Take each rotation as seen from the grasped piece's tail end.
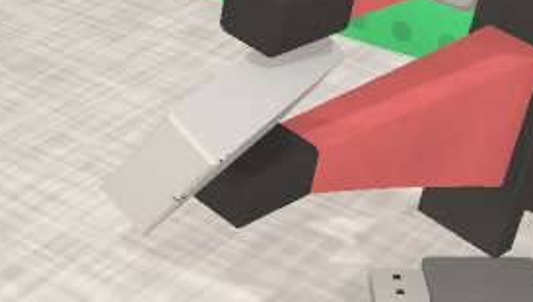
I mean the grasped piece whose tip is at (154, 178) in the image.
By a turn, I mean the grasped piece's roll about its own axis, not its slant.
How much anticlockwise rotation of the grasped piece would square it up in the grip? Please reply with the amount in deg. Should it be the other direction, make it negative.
-29
